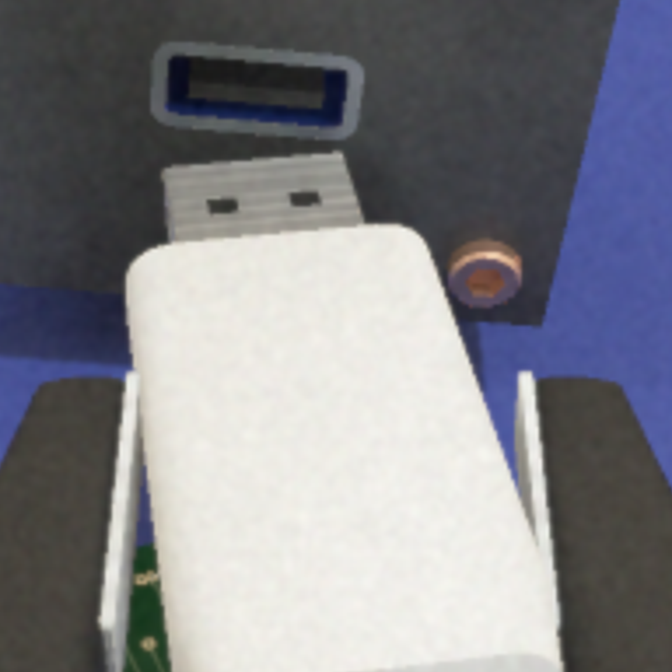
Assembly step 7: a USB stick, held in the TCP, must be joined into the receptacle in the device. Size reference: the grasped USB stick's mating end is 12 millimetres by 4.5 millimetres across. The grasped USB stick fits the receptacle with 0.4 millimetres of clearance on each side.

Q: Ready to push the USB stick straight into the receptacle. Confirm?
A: No. Swing the USB stick's rear end 8° left and 8° away from the camera, pivoting on its tip. Roll it 6° clockwise, as seen from its rear end. Then push it straight in.
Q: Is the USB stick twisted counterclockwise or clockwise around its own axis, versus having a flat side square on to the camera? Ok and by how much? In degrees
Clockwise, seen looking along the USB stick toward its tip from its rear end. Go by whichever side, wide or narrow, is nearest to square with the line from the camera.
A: clockwise, 10°
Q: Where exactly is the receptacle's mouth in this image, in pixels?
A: (256, 91)
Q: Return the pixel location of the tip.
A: (254, 187)
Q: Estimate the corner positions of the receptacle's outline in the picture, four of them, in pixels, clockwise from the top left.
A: (168, 53), (350, 69), (341, 128), (164, 113)
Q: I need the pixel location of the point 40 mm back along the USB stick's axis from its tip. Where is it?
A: (352, 592)
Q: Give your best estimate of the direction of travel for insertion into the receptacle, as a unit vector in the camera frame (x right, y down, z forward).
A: [0.00, -0.65, 0.76]
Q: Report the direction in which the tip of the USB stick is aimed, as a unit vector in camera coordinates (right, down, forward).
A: [-0.15, -0.54, 0.83]
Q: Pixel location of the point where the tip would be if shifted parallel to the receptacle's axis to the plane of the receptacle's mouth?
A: (258, 95)
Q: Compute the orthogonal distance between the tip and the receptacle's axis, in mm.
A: 0.3 mm
